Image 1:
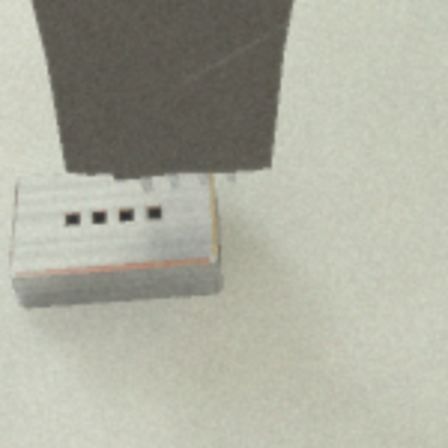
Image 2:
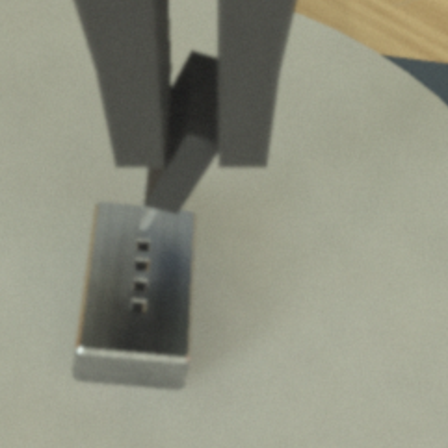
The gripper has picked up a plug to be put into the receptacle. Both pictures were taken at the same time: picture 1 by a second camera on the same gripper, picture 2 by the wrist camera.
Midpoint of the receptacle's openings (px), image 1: [112, 215]
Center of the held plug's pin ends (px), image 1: [190, 183]
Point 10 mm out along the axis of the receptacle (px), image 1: [96, 149]
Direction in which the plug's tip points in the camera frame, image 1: [0.15, 0.49, 0.86]
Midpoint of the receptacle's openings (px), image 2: [140, 274]
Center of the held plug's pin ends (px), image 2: [146, 196]
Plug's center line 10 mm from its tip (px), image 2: [177, 144]
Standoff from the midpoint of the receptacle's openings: 3.6 mm
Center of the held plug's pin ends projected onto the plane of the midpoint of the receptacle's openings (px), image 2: [142, 217]
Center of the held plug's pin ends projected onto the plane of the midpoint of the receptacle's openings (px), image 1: [193, 206]
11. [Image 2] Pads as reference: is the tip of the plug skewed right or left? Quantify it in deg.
22 deg left
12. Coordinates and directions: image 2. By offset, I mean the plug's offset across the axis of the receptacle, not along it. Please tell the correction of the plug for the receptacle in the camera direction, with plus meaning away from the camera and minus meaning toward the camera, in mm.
-7.5 mm
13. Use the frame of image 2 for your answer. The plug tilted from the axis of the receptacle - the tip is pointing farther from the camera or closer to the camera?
Farther
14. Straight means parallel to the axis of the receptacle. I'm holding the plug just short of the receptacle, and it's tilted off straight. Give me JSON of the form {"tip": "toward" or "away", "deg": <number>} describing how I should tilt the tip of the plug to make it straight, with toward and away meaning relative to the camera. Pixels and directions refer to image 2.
{"tip": "toward", "deg": 4}
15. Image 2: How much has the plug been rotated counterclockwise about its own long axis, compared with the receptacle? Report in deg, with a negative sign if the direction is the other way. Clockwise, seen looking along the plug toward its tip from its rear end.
0
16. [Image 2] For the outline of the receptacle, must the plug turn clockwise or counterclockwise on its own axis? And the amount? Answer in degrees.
0 deg
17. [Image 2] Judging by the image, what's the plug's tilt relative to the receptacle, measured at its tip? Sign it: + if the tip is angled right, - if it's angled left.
-13°
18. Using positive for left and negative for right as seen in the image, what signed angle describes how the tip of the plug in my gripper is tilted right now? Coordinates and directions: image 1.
-7°
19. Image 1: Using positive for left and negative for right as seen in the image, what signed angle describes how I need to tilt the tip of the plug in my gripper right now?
7°
